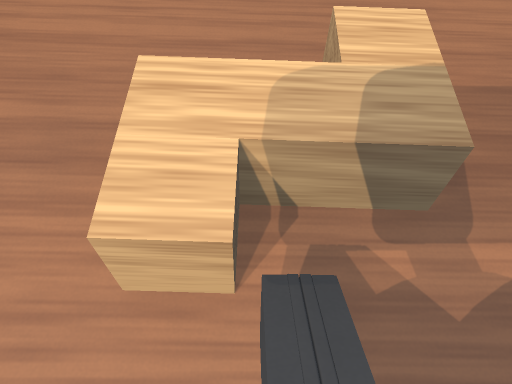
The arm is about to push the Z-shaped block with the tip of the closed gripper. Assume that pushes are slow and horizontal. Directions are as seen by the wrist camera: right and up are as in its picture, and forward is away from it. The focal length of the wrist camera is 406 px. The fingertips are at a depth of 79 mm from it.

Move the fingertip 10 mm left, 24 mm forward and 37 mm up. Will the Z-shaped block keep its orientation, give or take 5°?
No.
